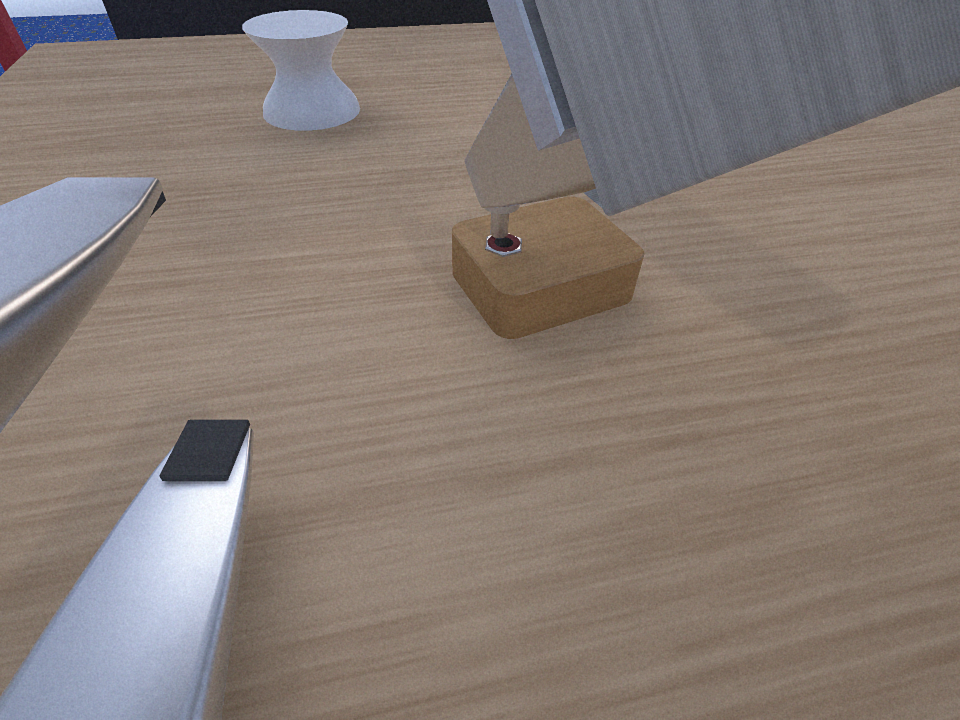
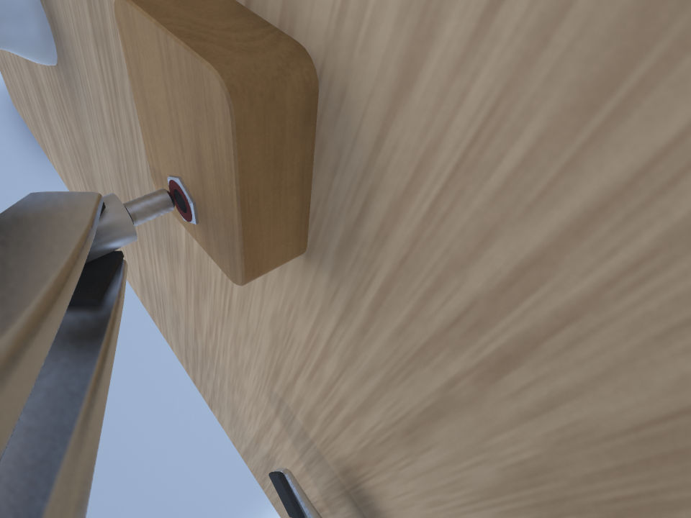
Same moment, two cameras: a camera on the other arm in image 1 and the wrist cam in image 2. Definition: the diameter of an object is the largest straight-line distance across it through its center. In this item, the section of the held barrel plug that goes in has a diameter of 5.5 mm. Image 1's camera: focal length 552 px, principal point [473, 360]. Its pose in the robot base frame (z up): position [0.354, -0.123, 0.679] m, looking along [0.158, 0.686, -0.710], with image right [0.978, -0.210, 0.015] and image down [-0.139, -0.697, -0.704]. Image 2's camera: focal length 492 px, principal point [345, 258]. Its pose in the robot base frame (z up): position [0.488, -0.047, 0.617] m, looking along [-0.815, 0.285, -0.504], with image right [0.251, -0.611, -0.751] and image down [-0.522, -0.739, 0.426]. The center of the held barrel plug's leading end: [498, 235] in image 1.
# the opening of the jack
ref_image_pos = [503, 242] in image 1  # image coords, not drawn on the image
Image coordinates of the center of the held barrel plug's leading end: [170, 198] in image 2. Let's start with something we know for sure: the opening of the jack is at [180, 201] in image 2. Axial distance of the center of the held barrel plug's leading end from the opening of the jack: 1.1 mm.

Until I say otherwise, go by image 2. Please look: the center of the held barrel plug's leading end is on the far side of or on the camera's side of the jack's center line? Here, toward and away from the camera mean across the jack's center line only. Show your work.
Image 2: tip at [170, 198], jack at [180, 201]
Image 1: tip at [498, 235], jack at [503, 242]
Let g be the gap along the axis, d the offset away from image 2's camera, and s the offset downward in image 2
s ≈ -1.4 mm
In image 2 it looks 1.7 mm out along the axis: 0.96 g + 0.28 d = 1.7
In image 1 it looks -1.7 mm across the axis (right is positive): -0.95 d - 0.32 s = -1.7
Solving: g = 1.1 mm, d = 2.3 mm
=> far side

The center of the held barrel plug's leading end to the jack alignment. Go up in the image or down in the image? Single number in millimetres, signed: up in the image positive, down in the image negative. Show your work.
Tip at [170, 198], jack at [180, 201]
Gap along the axis ≈ 1.1 mm
Pushed straight in, it lands at [175, 196]
Its miss has a component of 6.2 px up in the image
Scale that way ≈ 4.51 px/mm
Offset = 6.2 / 4.51 = 1.4 mm
=> -1.4

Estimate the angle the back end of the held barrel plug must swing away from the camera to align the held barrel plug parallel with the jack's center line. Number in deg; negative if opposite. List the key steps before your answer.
If it were straight, the held barrel plug would be seen about 74° from end-on
It's seen about 74° from end-on
Its back end leans 74 - 74 = 0°
=> 0

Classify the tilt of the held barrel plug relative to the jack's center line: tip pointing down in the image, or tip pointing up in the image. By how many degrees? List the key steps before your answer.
Tip at [170, 198]
10 mm back along its center line: [128, 215]
If it were straight, that would be at [128, 215]
The difference has a component of 0.6 px down in the image
At about 4.73 px/mm, that's 0.6 / 4.73 = 0.1 mm
Its back end leans asin(0.1 / 10) = 1° that way, so its tip points up in the image
=> 1° up
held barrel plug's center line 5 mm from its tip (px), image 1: [499, 221]
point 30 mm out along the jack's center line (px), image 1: [509, 147]
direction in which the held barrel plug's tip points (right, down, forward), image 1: [-0.02, 0.69, 0.72]
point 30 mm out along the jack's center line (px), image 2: [39, 257]
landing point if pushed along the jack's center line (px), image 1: [498, 238]

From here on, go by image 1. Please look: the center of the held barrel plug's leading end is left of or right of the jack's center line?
left

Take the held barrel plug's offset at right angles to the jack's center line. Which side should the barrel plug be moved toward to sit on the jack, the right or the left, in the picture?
right

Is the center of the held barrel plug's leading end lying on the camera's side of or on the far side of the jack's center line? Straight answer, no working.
far side

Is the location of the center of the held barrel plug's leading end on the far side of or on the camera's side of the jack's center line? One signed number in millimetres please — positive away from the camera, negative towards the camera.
2.0
